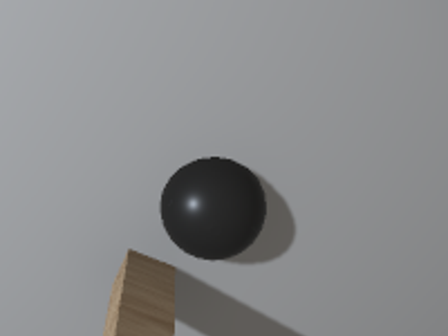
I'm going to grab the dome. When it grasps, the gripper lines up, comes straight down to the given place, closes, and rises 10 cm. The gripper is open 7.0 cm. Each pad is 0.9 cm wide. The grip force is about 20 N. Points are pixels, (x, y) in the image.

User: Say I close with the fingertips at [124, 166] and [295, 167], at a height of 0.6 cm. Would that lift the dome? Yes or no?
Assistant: No
